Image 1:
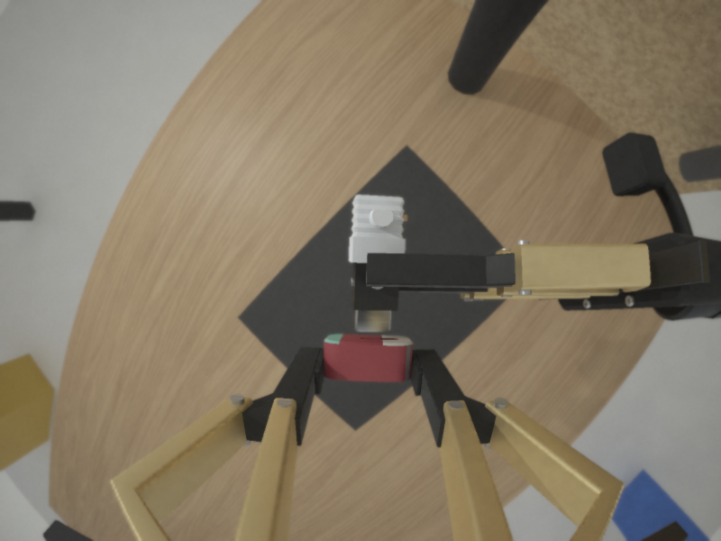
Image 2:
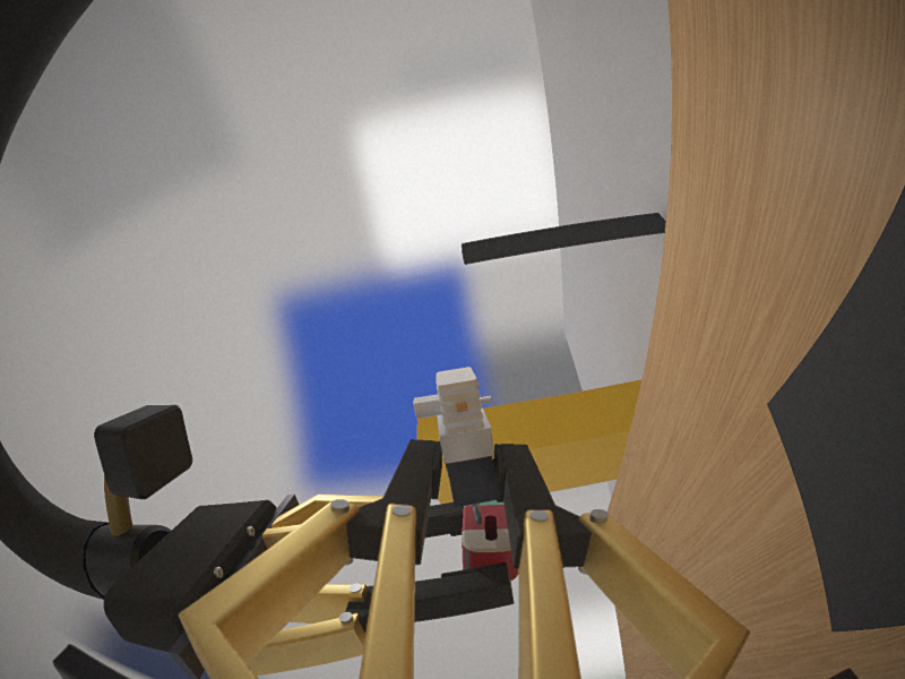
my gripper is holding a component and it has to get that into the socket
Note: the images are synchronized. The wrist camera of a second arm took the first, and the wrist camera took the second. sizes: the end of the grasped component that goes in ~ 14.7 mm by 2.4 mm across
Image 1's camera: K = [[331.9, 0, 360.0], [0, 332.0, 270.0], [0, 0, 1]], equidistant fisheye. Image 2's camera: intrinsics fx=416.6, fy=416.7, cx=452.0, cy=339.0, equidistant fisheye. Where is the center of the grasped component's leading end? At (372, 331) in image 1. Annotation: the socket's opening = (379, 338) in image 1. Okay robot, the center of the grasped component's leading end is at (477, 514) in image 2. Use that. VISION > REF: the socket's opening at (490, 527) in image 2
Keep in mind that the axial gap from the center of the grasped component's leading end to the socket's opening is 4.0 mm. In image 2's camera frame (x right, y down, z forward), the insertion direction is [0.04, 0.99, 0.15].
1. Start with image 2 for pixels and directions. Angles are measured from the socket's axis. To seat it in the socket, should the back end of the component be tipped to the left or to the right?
right
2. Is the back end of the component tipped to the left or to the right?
left
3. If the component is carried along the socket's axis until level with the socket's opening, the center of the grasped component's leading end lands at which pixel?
(477, 523)
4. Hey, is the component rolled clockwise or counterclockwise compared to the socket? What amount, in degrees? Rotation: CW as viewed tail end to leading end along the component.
7 deg counterclockwise
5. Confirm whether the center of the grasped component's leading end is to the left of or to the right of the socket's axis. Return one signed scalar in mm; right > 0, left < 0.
-5.0
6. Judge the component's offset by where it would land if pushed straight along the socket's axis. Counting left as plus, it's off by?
5.0 mm
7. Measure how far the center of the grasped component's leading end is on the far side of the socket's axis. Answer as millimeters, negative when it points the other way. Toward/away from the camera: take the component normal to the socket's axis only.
3.0
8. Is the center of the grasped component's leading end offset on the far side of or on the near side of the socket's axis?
far side
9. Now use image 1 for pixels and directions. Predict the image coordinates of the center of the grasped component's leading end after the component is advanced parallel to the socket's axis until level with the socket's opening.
(372, 340)
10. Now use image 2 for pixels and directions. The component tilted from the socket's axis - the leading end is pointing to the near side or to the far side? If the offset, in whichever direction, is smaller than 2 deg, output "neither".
neither
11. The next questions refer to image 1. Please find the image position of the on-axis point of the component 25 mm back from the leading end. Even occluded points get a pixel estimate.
(375, 270)
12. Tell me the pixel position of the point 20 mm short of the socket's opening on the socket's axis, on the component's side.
(380, 292)
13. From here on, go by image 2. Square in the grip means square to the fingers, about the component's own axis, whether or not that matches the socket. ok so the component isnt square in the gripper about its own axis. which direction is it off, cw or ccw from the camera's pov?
ccw
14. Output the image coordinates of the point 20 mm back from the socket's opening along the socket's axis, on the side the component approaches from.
(490, 480)
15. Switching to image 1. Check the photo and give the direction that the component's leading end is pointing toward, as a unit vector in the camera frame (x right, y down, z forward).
[-0.04, 1.00, 0.07]
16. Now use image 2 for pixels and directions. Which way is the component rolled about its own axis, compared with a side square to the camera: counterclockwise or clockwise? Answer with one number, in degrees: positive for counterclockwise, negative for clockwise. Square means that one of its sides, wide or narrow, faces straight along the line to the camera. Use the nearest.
2
